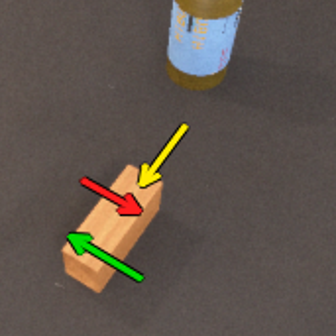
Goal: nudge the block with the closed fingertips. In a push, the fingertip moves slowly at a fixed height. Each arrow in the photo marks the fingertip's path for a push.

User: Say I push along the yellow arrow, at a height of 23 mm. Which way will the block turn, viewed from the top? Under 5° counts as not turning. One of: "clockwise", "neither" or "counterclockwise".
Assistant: neither

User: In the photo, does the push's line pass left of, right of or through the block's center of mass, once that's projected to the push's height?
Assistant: Through it

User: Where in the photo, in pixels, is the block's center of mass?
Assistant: (114, 228)

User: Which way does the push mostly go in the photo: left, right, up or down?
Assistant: down
